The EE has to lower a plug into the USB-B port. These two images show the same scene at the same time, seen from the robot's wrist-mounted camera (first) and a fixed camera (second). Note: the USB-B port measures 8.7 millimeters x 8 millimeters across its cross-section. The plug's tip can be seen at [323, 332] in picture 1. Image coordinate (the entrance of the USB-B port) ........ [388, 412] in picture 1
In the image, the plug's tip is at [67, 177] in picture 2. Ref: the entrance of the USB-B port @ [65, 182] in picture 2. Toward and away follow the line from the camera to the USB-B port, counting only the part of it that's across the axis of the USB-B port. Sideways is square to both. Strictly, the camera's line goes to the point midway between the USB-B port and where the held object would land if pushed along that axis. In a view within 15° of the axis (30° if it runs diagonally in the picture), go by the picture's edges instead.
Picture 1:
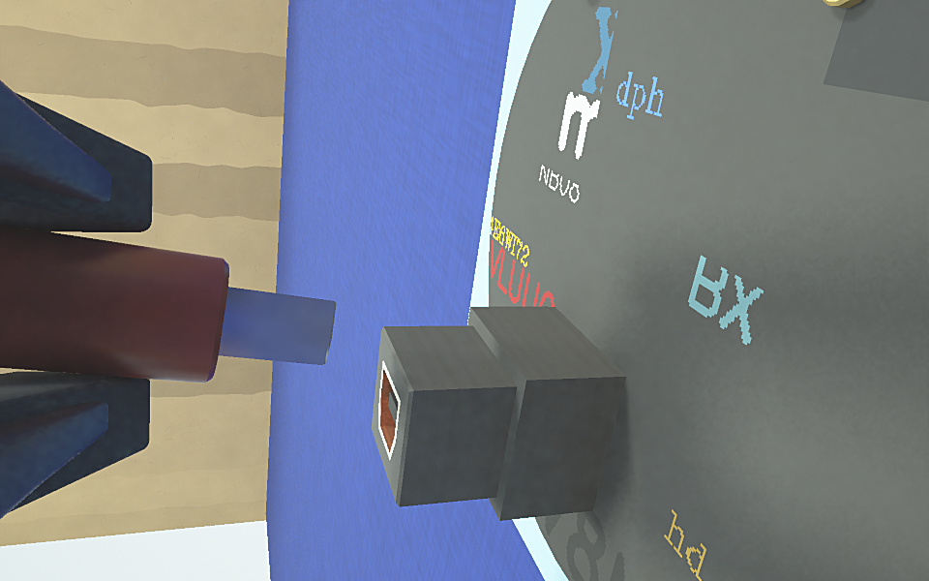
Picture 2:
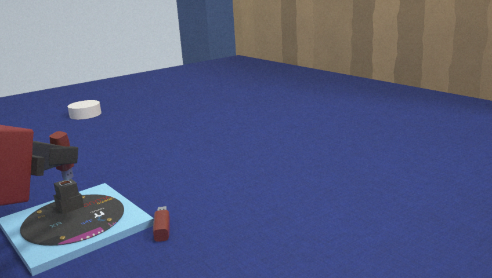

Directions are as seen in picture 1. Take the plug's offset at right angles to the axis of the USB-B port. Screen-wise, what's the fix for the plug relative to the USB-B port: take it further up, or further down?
Take it further down on the screen.
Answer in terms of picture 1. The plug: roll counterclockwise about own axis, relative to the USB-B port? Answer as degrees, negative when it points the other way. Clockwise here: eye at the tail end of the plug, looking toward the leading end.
24
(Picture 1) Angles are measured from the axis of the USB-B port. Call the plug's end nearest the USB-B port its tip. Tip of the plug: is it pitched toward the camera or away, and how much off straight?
Away, 7°
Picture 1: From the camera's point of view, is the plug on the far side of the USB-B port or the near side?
The near side
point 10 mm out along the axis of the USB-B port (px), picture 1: [307, 416]
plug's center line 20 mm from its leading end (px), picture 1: [135, 310]
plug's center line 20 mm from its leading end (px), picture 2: [63, 159]
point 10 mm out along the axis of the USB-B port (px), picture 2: [63, 173]
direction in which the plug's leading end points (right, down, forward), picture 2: [0.00, 0.87, 0.49]
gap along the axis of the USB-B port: 9 mm
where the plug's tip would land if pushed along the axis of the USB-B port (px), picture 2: [69, 186]
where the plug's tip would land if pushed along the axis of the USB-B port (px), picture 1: [396, 331]
